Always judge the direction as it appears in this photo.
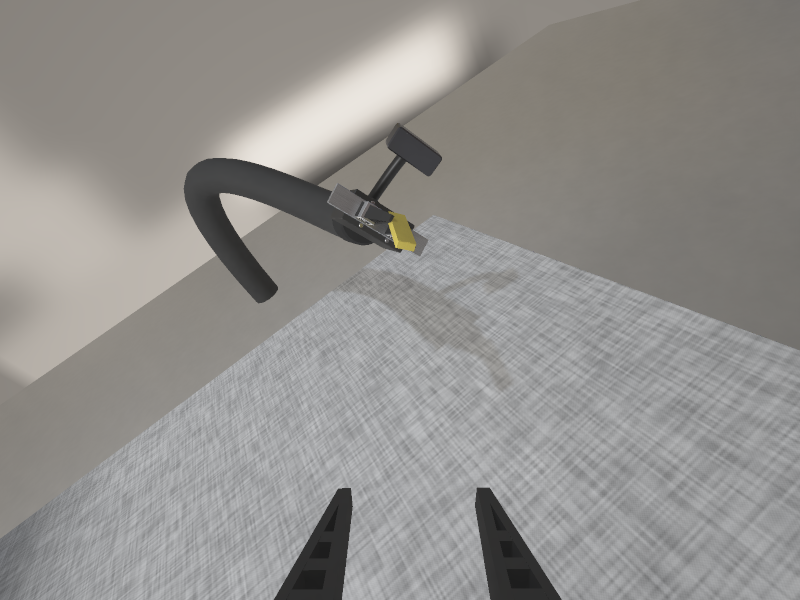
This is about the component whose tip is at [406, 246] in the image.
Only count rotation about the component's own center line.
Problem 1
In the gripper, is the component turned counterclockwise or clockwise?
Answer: counterclockwise
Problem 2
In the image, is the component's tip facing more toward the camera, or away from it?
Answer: toward
